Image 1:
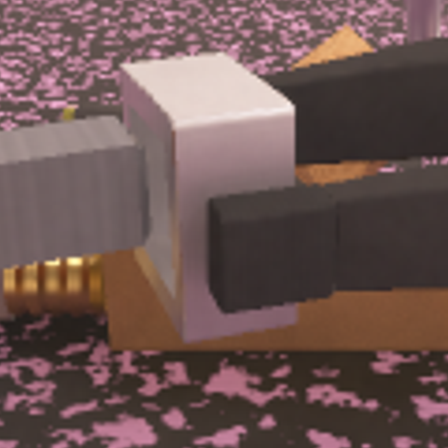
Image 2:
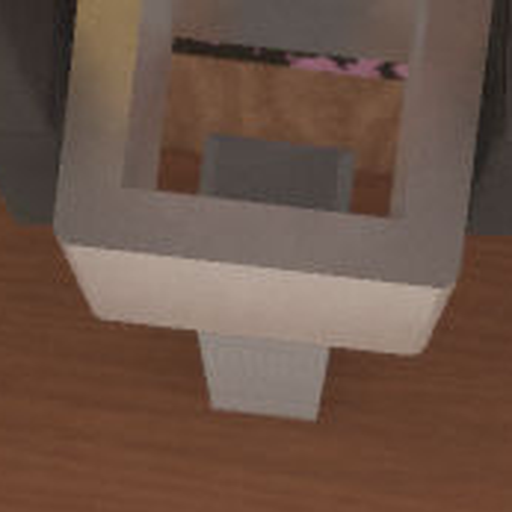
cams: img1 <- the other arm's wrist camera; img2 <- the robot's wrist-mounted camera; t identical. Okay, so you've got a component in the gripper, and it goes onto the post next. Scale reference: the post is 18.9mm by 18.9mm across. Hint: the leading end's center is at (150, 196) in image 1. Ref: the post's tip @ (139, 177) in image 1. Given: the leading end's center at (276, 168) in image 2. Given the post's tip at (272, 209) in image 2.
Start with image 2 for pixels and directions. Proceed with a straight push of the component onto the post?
No. Move the component 4.0 mm toward the camera. Then guide it straight on.
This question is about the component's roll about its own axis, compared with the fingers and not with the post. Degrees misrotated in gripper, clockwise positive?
+5°
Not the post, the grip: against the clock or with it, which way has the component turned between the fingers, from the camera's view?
with
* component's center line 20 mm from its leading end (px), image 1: (255, 181)
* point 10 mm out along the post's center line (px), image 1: (192, 169)
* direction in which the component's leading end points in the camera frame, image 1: [-0.97, 0.17, -0.18]
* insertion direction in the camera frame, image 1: [-0.97, 0.17, -0.18]
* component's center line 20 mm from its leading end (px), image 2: (278, 63)
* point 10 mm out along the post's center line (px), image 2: (272, 166)
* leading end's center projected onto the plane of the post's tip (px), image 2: (276, 176)
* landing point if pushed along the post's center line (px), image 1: (140, 198)
